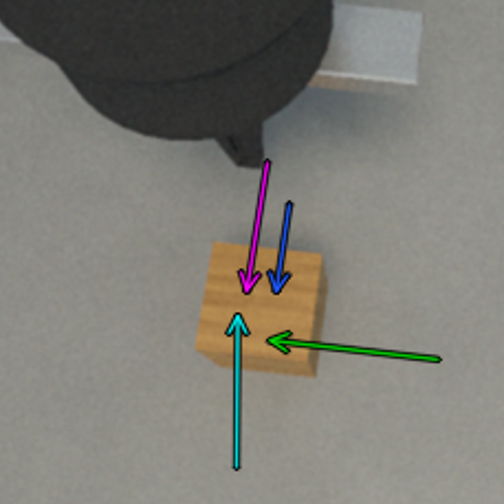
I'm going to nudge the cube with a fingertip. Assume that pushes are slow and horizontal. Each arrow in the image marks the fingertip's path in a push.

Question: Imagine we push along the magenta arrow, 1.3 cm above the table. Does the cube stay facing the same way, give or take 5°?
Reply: No

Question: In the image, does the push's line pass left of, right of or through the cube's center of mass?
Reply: Left of it

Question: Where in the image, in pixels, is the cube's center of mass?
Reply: (267, 314)

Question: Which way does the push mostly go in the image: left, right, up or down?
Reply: down

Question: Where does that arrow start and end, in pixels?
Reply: From (267, 162) to (246, 290)
